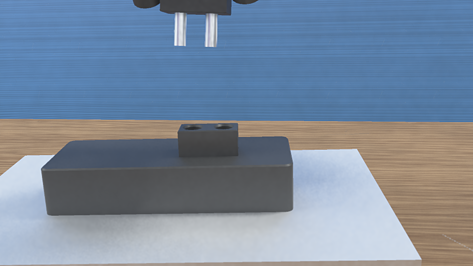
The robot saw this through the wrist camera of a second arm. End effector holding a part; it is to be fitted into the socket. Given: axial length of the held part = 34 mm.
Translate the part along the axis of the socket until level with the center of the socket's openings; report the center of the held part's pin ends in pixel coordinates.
x=199, y=122

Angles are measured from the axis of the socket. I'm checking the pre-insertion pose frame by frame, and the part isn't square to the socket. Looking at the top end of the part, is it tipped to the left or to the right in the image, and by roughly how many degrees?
To the right, about 4°

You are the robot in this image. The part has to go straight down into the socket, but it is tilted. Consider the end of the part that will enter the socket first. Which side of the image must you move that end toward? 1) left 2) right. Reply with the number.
2

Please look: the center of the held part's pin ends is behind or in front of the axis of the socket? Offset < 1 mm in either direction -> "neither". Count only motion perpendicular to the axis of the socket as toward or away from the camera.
behind

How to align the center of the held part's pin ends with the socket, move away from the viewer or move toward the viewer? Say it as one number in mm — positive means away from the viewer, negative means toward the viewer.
-6.6

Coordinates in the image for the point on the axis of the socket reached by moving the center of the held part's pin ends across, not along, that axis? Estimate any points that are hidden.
x=204, y=48

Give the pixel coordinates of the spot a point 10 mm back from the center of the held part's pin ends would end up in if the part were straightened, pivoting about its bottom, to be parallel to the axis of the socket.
x=194, y=19

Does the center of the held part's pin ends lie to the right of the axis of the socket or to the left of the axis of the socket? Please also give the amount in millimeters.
3.5 mm left

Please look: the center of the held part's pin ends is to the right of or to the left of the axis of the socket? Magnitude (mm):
3.5 mm left

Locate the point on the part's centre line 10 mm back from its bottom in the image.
x=196, y=19

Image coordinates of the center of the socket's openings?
x=208, y=126

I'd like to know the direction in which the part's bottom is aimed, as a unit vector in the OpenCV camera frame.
[-0.04, 0.99, 0.14]

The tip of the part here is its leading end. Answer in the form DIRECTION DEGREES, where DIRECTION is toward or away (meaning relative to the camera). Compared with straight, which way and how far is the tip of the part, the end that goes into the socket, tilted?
toward 8

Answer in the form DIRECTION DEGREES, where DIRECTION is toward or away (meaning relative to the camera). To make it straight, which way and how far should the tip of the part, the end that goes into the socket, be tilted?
away 8

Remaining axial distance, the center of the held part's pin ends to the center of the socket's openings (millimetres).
30.4 mm

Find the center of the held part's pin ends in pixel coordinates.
x=195, y=46

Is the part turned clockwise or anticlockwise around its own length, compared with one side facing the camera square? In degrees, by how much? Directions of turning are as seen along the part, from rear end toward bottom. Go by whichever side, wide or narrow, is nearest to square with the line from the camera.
11° clockwise
